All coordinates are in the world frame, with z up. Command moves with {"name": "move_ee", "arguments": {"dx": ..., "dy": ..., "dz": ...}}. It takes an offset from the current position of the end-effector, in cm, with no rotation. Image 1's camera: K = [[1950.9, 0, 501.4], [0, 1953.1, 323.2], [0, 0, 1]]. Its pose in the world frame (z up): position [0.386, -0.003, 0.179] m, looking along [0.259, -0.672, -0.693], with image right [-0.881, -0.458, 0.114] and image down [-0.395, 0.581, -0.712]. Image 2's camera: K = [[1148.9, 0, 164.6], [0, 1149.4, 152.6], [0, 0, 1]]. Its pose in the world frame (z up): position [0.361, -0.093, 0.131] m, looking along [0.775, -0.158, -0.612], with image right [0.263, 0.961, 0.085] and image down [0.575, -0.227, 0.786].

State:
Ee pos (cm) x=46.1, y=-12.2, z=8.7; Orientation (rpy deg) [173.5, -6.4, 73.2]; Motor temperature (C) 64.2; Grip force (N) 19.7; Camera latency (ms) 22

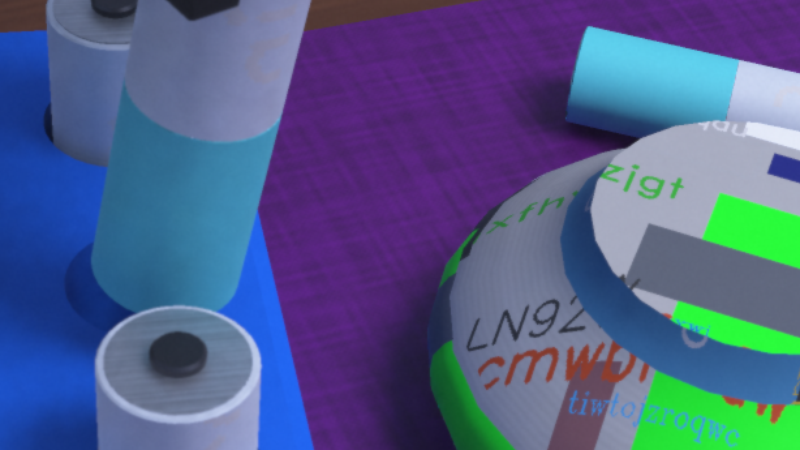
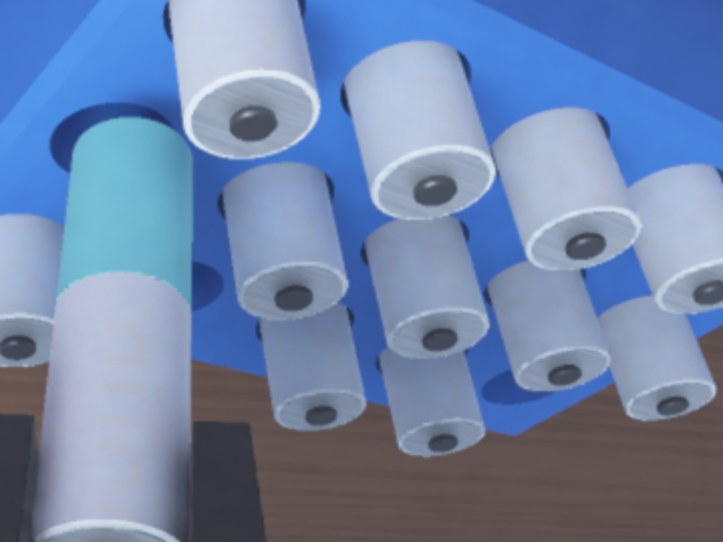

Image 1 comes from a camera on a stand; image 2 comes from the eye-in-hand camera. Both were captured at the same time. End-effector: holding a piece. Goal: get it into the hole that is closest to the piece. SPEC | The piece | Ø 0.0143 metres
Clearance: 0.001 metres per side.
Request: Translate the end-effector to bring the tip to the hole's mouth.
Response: {"name": "move_ee", "arguments": {"dx": 0.5, "dy": -0.4, "dz": -0.7}}
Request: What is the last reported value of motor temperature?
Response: 64.2 C
